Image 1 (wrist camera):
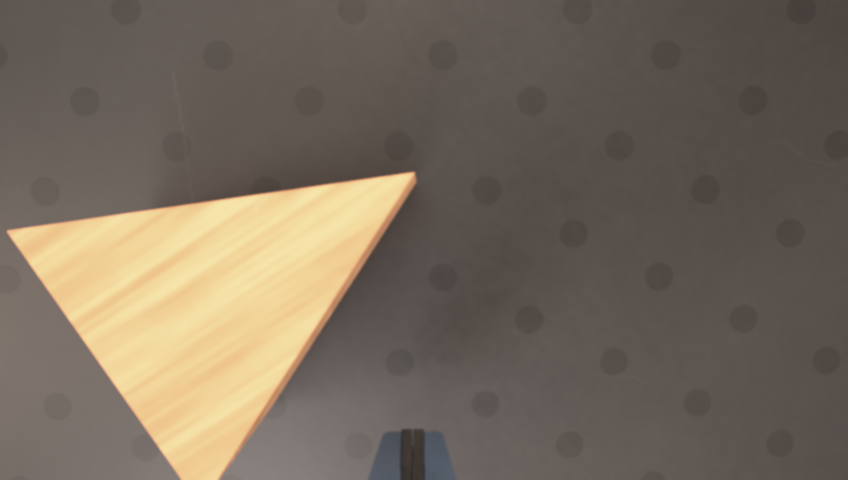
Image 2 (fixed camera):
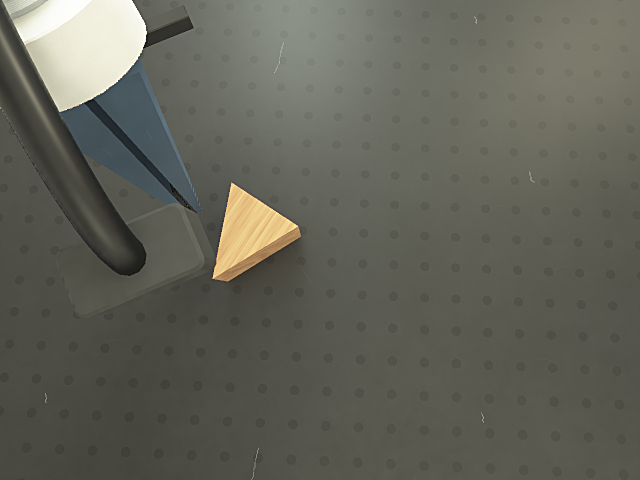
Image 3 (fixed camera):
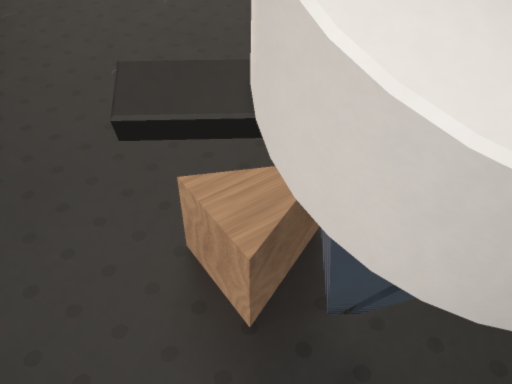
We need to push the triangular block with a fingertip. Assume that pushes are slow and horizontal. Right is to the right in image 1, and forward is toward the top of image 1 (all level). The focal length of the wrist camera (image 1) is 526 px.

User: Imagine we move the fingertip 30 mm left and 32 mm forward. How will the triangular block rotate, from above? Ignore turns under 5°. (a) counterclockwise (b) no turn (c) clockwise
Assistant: b
